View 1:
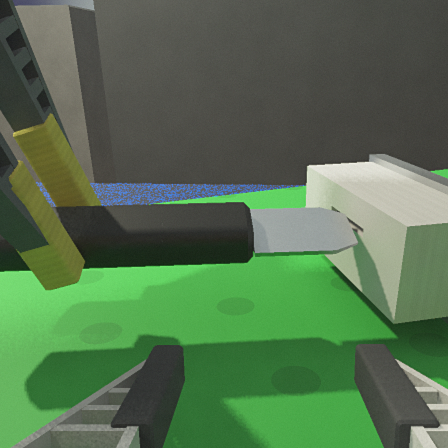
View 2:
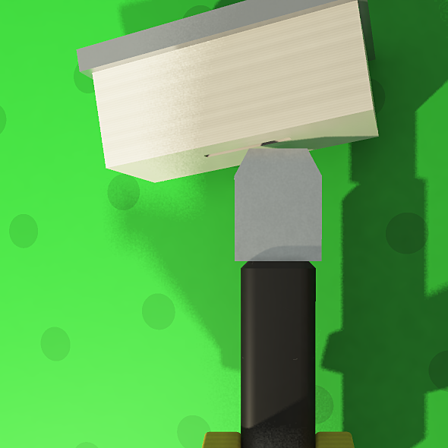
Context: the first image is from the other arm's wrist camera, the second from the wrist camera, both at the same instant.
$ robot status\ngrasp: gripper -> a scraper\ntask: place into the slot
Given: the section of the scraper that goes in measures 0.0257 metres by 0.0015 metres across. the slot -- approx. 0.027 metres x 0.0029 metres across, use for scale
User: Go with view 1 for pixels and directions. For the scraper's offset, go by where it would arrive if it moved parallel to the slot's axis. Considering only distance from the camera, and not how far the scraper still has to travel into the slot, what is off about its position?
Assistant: It is too close to the camera
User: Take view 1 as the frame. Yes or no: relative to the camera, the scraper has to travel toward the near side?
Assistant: No
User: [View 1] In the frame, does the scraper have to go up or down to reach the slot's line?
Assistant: It has to go up in the frame.
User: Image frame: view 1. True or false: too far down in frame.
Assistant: True
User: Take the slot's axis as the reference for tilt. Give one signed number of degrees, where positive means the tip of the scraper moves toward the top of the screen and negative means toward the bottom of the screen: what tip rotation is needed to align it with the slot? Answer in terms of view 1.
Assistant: 3
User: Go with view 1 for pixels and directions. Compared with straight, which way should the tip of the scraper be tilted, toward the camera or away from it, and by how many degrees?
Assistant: Away from the camera, 8°
